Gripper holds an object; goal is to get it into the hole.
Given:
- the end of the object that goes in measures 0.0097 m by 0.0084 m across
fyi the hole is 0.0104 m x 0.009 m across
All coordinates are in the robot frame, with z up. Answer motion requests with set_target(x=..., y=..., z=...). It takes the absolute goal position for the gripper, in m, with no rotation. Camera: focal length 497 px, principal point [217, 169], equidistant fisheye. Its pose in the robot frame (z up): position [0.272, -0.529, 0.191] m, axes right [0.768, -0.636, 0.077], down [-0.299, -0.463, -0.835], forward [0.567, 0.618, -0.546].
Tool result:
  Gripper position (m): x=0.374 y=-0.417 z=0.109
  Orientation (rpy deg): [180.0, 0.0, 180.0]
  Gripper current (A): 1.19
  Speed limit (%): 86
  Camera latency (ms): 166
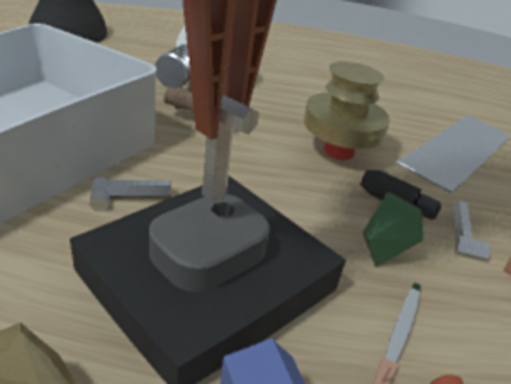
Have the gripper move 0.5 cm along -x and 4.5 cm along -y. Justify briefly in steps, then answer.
Now at x=0.374 y=-0.417 z=0.109
Move by x=-0.005 y=-0.045 z=0.000
x: 0.374 - 0.005 = 0.369
y: -0.417 - 0.045 = -0.462
z: 0.109 + 0.000 = 0.109
Answer: set_target(x=0.369, y=-0.462, z=0.109)
